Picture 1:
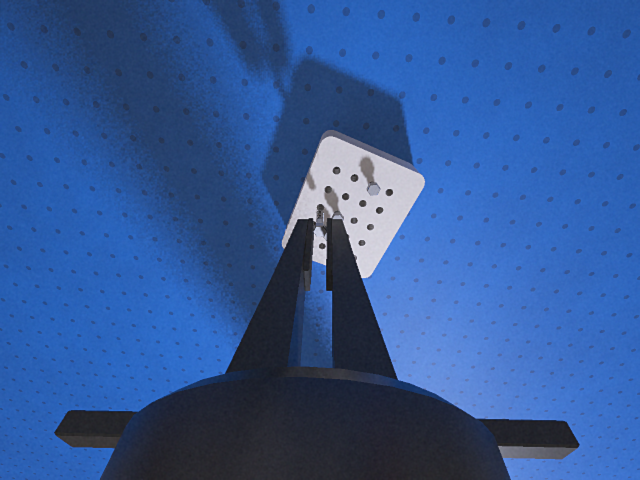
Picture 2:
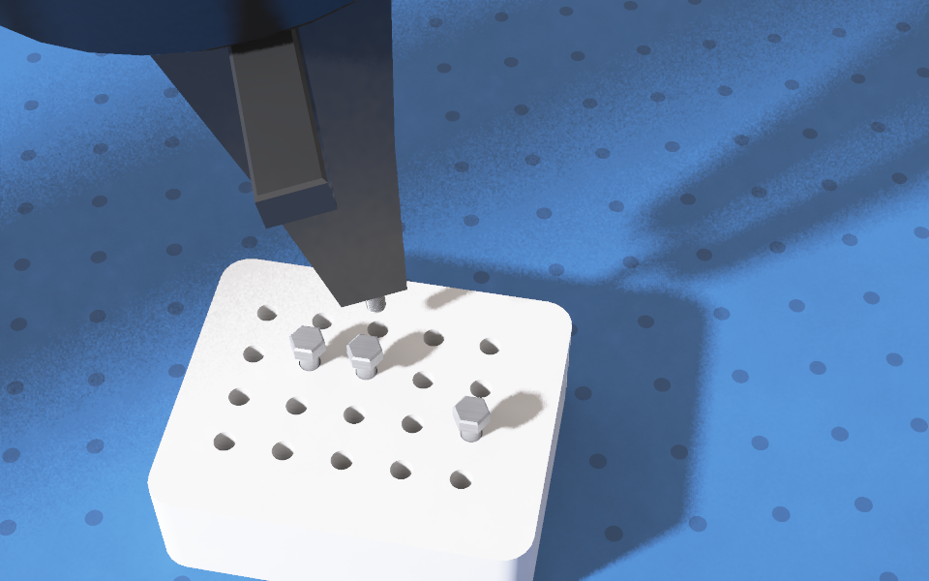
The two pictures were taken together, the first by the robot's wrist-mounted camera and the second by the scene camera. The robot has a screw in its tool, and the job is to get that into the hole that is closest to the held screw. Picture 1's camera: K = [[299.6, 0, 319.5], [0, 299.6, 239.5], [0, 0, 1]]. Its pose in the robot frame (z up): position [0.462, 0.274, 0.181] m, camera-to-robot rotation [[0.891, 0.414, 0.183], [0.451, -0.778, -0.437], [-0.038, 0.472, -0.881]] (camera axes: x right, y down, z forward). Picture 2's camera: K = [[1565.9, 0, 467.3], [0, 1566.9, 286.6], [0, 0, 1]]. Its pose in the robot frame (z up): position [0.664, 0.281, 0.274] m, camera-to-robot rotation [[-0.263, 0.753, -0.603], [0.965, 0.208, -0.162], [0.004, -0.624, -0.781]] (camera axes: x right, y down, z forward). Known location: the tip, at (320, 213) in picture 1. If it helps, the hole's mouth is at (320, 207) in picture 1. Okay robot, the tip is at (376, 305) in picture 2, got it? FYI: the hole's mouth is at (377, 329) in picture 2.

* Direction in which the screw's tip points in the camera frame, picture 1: [0.00, -0.55, 0.84]
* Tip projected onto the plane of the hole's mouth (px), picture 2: (378, 329)

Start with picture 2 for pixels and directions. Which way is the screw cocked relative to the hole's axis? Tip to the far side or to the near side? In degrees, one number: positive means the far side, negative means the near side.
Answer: 3
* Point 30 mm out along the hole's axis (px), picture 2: (371, 231)
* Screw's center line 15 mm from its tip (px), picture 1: (319, 227)
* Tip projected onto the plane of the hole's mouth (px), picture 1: (320, 207)
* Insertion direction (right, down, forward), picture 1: [0.04, -0.47, 0.88]
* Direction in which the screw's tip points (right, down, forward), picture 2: [0.08, 0.58, 0.81]
